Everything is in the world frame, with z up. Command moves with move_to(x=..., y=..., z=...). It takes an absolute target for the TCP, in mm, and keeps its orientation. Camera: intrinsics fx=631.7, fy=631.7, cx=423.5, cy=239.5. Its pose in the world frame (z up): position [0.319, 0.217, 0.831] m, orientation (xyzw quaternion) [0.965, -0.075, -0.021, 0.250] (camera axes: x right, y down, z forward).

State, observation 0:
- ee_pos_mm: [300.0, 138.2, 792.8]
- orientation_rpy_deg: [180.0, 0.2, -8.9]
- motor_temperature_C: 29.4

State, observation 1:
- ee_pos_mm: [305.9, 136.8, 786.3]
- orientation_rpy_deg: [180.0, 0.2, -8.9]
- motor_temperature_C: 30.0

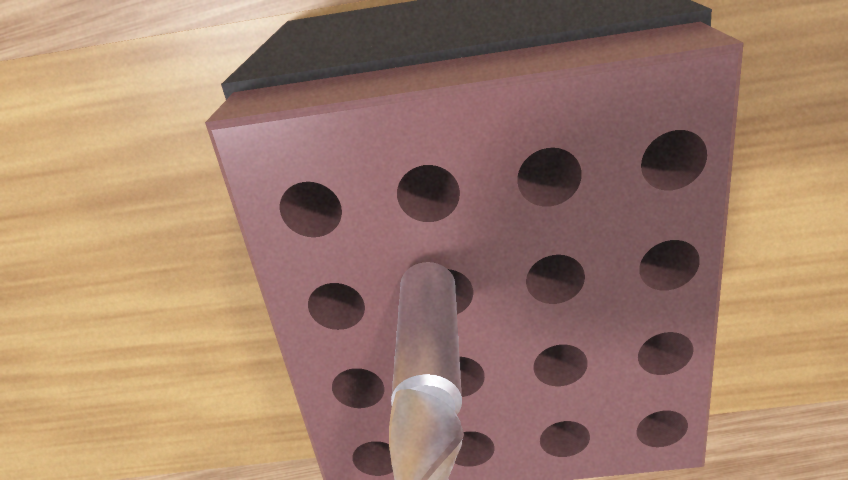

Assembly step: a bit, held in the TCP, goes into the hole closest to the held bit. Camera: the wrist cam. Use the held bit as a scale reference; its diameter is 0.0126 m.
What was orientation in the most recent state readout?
[180.0, 0.2, -8.9]
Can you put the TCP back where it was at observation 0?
move_to(x=300.0, y=138.2, z=792.8)
